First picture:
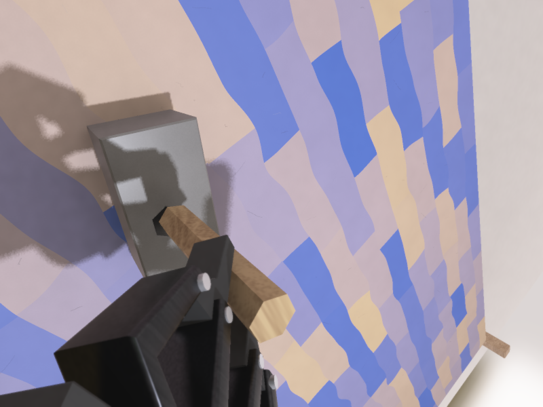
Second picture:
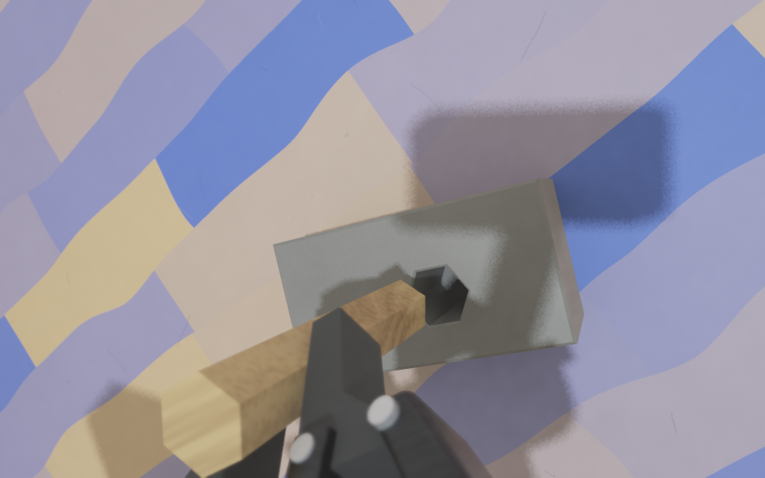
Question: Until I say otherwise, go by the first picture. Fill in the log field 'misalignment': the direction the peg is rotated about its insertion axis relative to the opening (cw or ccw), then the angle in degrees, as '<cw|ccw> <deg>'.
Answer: ccw 16
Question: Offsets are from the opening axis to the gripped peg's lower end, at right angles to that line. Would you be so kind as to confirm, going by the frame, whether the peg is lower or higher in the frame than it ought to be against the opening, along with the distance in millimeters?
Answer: Higher, 7.5 mm
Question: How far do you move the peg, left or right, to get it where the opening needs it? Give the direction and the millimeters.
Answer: 0.8 mm right
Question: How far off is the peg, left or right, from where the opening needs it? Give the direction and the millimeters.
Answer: 0.8 mm left
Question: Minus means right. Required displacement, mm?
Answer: -0.8 mm
